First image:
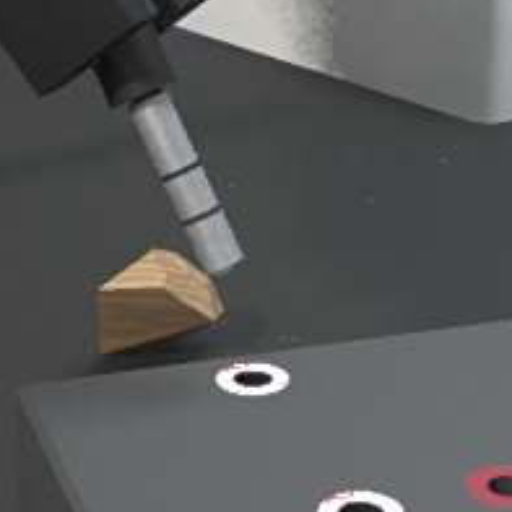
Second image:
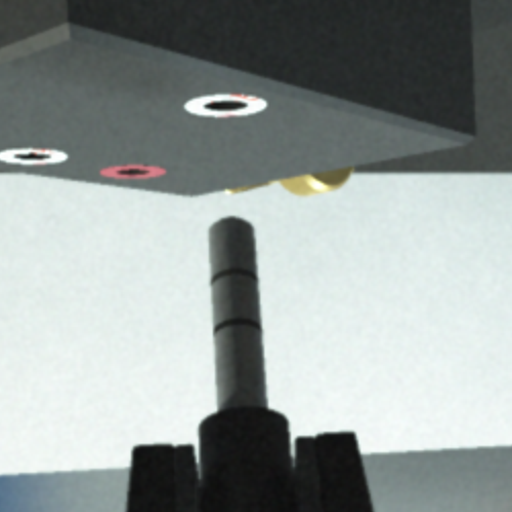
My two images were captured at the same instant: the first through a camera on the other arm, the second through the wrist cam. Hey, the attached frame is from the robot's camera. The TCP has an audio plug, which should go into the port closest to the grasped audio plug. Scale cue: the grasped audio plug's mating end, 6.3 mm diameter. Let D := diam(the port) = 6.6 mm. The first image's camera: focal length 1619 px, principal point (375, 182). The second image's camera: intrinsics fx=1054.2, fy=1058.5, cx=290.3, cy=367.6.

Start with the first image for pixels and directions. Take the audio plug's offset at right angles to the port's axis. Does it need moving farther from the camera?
No.
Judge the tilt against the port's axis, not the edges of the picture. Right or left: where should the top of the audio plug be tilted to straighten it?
right
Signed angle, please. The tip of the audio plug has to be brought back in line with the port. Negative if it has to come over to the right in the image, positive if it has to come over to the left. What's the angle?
26°
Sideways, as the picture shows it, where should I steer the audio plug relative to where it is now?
Further right
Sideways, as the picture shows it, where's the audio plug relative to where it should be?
Too far left
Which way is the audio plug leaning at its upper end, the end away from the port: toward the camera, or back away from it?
Back away from it
